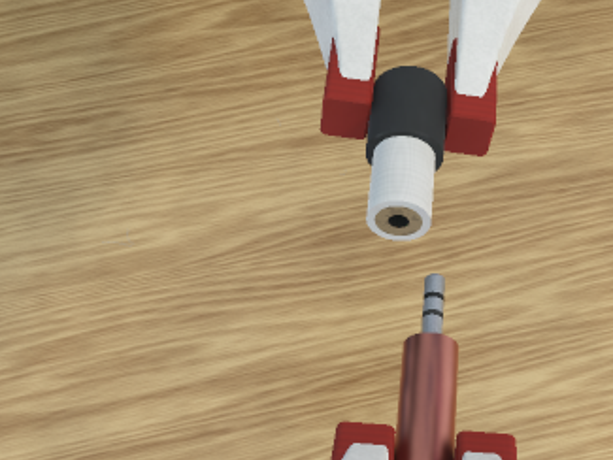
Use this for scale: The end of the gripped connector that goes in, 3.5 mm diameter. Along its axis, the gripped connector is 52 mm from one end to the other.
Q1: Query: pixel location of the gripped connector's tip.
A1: (435, 277)
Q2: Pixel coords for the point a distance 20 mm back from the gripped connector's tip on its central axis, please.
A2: (428, 379)
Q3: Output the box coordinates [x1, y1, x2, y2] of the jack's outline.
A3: [387, 214, 409, 227]
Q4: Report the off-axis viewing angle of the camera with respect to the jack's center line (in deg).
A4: 52 degrees
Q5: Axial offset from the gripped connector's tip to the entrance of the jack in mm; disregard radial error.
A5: 11 mm
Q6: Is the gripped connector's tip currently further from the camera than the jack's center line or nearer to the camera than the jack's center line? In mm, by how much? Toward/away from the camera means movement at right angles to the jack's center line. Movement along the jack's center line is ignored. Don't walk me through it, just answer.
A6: Further, 1 mm
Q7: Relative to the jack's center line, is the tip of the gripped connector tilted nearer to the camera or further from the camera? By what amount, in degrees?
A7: 0 degrees
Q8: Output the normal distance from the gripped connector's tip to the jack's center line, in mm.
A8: 7 mm
